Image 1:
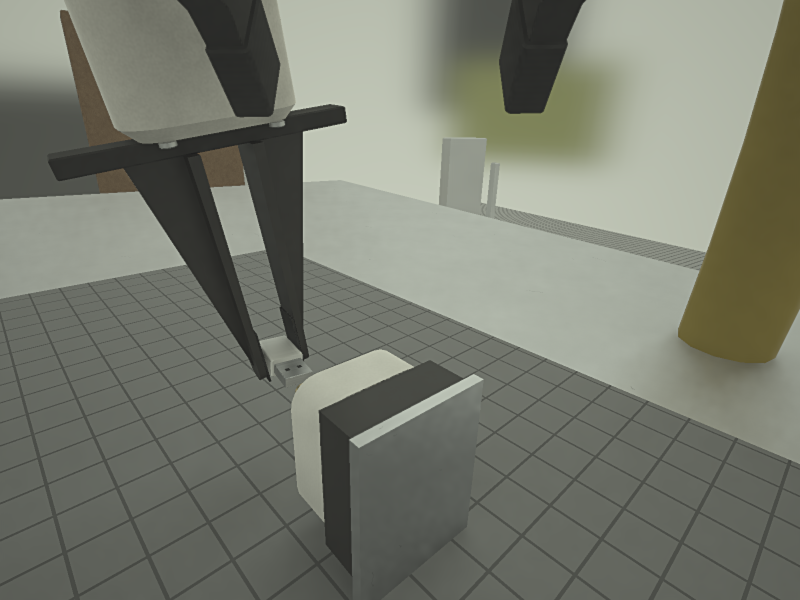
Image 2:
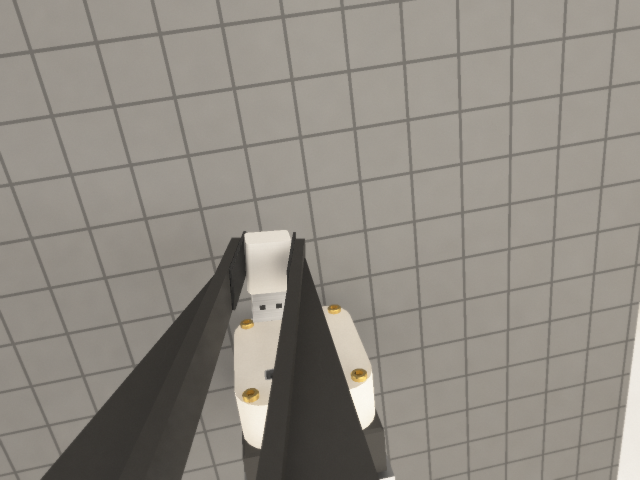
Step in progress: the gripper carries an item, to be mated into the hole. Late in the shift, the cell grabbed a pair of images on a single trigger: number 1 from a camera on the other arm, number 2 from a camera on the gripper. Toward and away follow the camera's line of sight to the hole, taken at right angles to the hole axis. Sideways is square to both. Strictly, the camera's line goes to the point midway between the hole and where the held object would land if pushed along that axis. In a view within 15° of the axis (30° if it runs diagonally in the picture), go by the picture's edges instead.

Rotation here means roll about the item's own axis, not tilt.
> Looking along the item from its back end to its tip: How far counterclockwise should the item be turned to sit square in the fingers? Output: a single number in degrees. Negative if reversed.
-13
